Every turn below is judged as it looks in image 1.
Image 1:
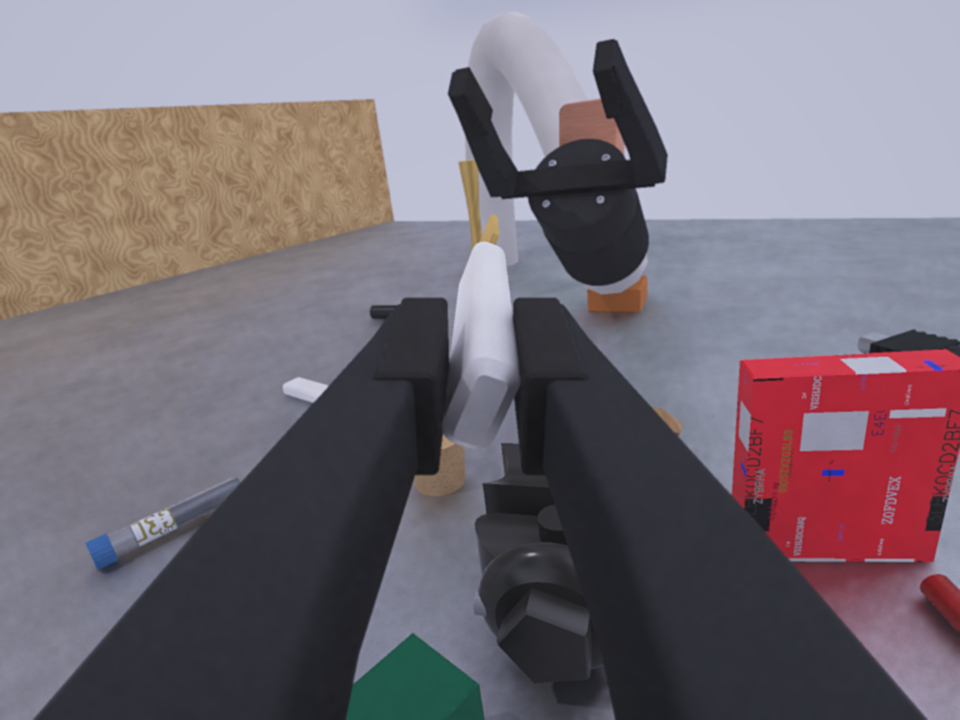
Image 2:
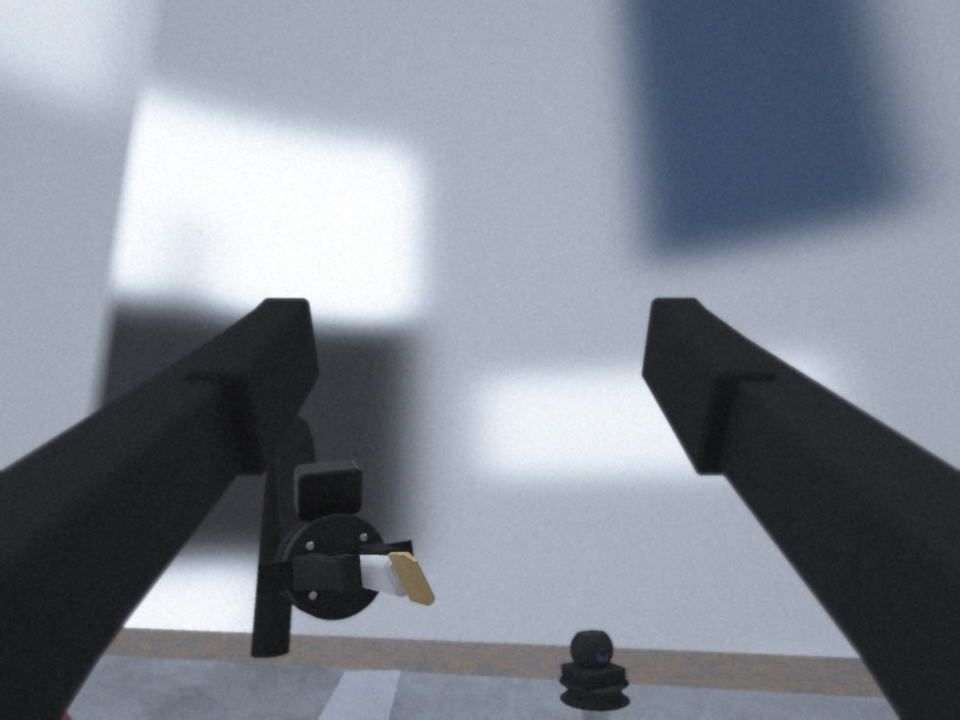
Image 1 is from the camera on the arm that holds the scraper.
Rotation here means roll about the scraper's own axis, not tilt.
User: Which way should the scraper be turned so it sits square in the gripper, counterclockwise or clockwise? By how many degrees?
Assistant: counterclockwise, 21 degrees

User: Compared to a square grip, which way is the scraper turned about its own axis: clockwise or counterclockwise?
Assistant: clockwise
